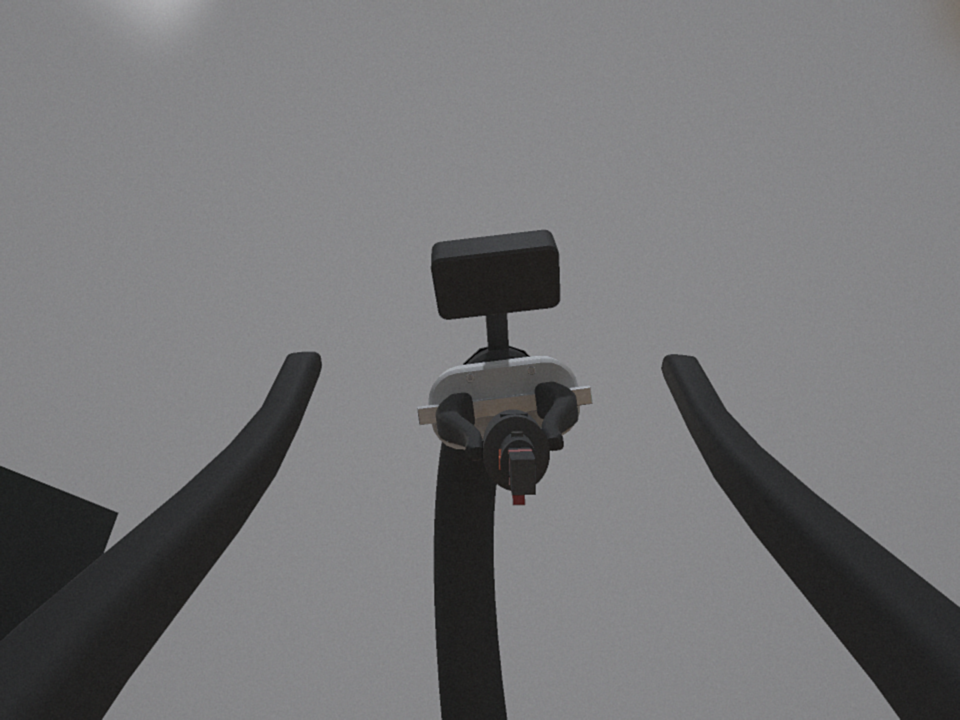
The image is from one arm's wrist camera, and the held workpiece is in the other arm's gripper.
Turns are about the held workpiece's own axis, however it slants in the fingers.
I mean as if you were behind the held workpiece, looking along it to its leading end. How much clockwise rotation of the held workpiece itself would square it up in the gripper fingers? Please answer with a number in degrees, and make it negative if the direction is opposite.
6
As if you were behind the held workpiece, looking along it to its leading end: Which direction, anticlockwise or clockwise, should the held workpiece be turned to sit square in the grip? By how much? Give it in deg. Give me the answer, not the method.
6 degrees clockwise
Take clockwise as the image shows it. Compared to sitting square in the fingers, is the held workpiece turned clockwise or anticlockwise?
Clockwise
